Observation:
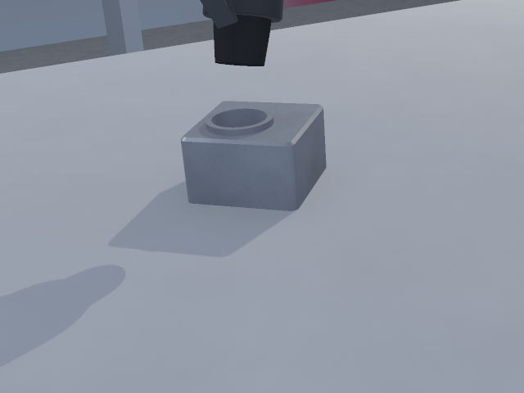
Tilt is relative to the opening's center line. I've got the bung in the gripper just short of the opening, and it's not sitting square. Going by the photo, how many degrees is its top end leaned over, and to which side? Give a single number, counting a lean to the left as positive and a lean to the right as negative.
-9°

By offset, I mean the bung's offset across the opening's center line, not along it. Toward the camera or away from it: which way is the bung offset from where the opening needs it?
Toward

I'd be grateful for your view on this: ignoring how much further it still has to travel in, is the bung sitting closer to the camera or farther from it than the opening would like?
closer

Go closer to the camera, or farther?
Farther.

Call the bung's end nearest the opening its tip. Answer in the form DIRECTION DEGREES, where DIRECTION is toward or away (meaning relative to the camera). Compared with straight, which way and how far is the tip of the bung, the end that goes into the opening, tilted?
toward 19

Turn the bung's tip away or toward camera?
away

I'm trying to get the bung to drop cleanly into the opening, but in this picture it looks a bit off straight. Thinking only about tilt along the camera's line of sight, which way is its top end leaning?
Away from the camera

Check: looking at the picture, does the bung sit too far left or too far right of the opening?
Too far right
